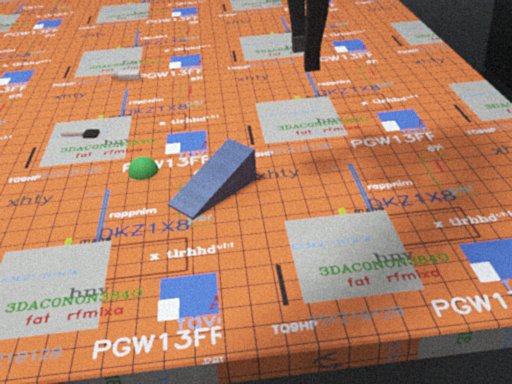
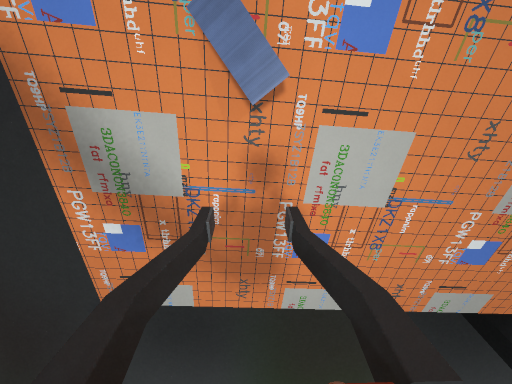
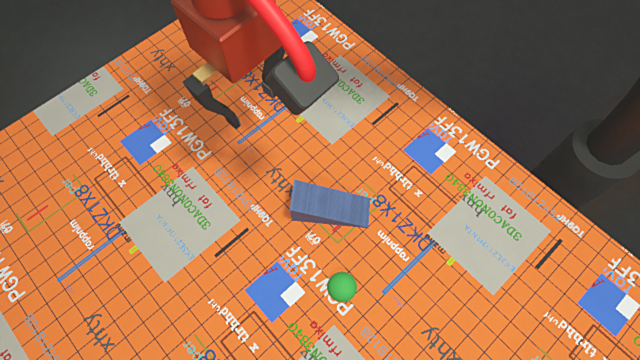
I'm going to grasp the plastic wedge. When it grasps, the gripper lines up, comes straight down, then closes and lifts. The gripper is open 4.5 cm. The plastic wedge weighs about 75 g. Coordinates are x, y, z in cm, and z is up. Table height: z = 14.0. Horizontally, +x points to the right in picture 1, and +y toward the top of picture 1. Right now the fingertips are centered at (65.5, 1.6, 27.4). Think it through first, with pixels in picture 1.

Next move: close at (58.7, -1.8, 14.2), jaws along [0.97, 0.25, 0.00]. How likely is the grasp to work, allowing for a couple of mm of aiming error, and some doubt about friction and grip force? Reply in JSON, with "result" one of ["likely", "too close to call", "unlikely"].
Open fingertips: (226, 195) and (266, 187)
Their height above the table: 0.2 cm
Way in: a finger hits the plastic wedge at (223, 175).
Answer: {"result": "unlikely"}
